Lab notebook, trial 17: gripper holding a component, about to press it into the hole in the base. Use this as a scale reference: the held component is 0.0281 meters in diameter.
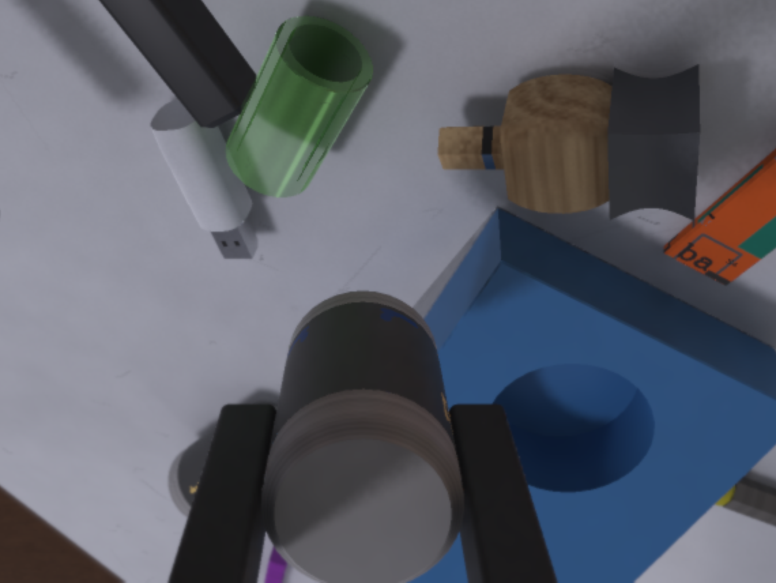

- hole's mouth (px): (568, 430)
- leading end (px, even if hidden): (362, 355)
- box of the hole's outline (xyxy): [485, 364, 654, 492]
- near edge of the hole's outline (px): (572, 363)
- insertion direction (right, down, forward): [0.10, -0.49, 0.86]
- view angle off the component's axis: 26 degrees
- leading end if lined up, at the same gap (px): (579, 505)
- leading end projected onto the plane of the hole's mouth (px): (373, 292)
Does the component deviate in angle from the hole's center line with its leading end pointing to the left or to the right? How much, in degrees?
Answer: left, 7 degrees
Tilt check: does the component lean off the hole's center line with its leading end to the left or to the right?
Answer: left
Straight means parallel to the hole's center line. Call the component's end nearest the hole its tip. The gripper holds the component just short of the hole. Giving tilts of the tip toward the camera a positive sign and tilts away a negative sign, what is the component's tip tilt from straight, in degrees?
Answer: -10°
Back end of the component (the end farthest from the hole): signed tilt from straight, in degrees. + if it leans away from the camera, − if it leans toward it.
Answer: -10°
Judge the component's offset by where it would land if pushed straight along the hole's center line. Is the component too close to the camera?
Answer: Yes.
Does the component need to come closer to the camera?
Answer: No.
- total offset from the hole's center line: 56 mm
